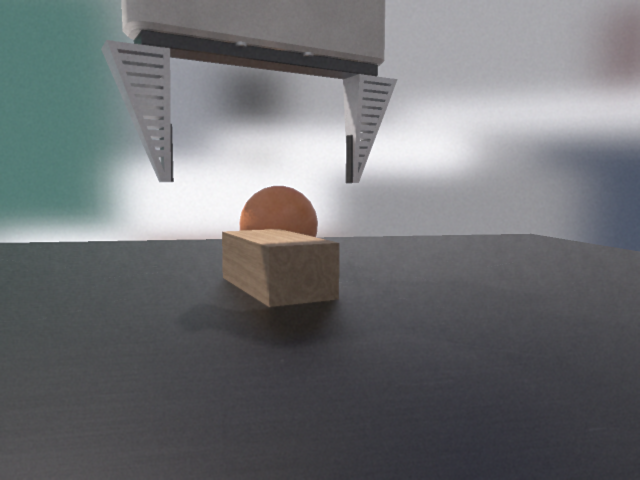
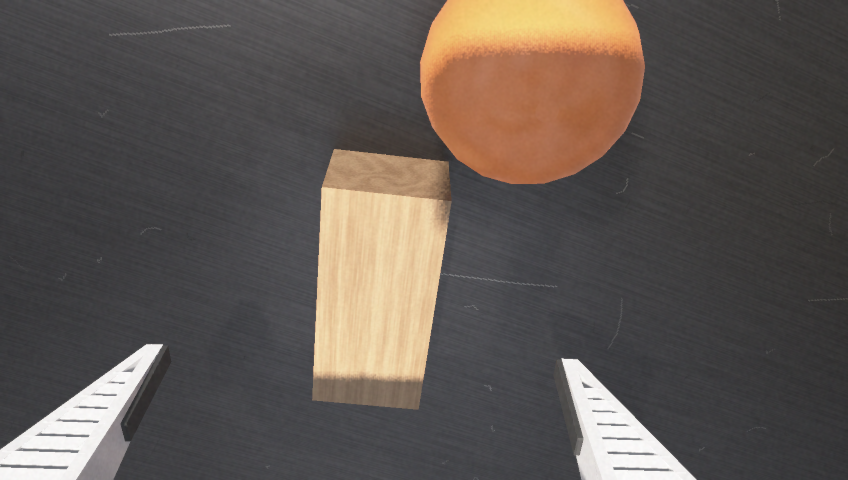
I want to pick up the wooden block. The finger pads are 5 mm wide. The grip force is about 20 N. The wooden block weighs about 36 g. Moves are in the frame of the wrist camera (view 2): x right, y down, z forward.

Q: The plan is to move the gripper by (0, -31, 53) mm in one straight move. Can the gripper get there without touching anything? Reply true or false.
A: false

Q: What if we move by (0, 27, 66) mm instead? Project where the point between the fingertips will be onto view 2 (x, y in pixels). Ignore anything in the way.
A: (381, 402)

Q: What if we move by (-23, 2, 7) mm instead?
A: (276, 363)

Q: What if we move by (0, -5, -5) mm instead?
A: (361, 341)

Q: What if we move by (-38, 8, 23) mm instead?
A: (233, 374)
